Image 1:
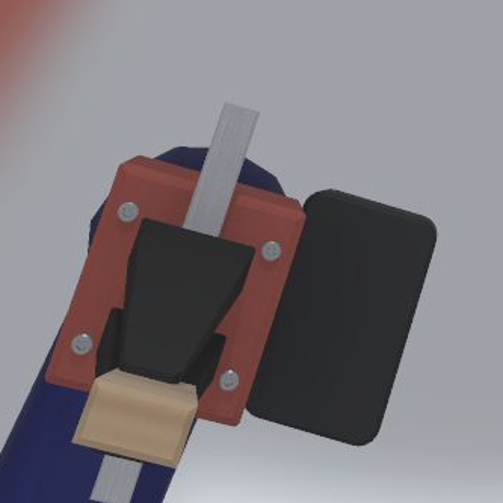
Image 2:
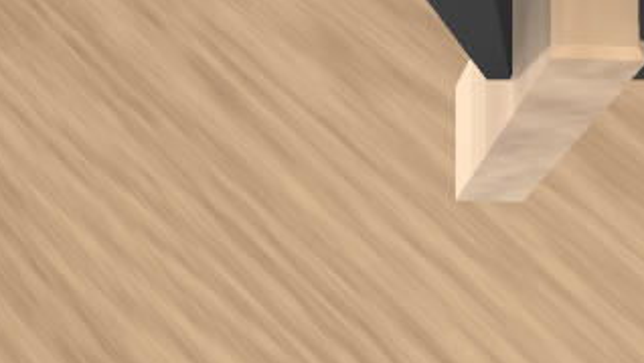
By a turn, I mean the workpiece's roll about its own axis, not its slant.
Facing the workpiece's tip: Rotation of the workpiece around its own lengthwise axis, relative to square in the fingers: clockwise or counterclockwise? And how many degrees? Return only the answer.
clockwise, 1°
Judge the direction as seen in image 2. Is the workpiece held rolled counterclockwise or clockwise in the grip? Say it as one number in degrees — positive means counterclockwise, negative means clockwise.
+1
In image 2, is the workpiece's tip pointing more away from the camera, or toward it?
away
